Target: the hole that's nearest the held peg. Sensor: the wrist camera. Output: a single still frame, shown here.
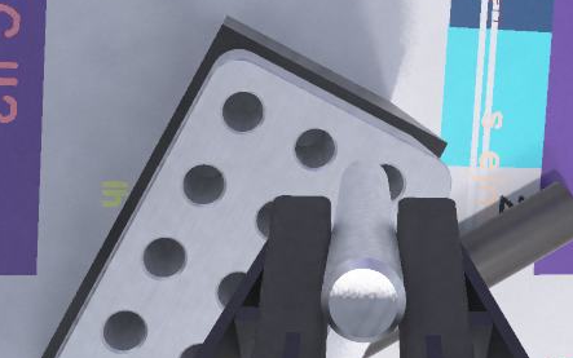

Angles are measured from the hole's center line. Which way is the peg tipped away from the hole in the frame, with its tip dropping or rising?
dropping
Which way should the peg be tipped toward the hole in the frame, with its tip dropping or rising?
rising
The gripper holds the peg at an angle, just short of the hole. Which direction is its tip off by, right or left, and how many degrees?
Right, 10 degrees
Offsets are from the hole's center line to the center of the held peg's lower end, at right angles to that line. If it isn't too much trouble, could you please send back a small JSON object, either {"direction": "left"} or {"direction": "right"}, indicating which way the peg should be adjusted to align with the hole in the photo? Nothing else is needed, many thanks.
{"direction": "left"}
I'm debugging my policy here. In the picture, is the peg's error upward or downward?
Upward
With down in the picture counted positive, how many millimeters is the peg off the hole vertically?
-5.3 mm
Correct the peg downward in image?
Yes
